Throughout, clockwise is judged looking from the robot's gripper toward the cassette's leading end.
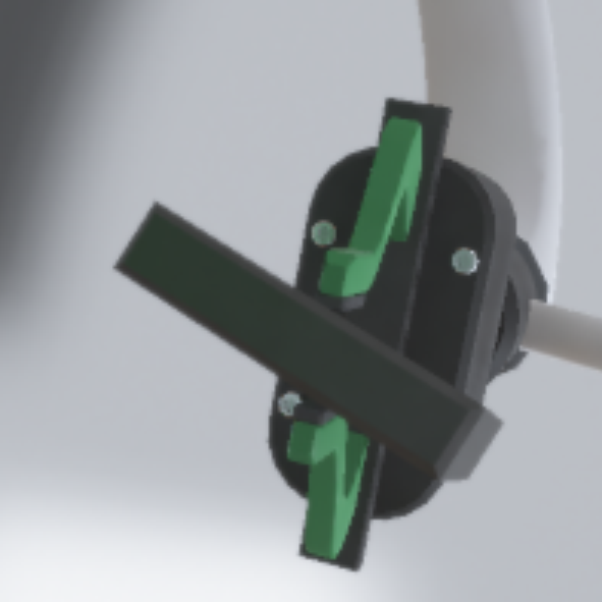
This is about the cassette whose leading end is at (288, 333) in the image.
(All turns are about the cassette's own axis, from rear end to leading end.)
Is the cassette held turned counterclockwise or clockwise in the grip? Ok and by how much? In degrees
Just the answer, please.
20° counterclockwise
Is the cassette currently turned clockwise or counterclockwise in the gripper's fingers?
Counterclockwise
